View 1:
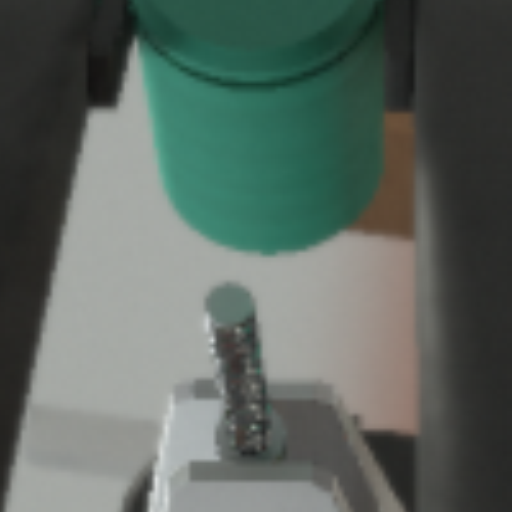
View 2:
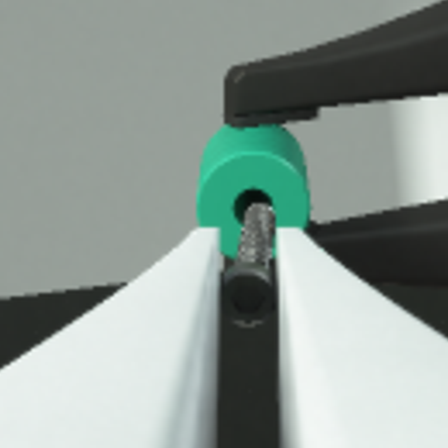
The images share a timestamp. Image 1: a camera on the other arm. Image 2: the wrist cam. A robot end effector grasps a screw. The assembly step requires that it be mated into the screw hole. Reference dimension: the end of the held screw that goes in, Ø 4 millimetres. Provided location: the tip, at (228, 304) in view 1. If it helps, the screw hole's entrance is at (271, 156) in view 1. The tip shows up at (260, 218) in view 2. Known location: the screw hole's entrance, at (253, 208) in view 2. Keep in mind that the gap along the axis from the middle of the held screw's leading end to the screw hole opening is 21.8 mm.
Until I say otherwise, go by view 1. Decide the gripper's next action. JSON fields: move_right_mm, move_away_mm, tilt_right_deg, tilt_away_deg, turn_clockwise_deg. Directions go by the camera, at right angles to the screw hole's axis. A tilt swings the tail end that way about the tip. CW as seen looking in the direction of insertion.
{"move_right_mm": 4.2, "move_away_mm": 0.2, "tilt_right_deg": -1, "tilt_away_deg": -3, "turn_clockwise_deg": 0}
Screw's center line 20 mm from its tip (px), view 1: (244, 397)
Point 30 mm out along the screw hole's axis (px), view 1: (287, 340)
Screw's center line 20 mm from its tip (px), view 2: (252, 264)
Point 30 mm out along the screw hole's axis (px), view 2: (254, 270)
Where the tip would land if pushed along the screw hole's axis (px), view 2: (259, 178)
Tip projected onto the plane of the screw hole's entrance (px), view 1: (210, 165)
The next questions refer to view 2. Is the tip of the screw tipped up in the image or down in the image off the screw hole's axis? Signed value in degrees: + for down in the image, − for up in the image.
0
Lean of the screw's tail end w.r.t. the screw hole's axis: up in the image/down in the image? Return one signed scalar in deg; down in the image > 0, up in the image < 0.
0
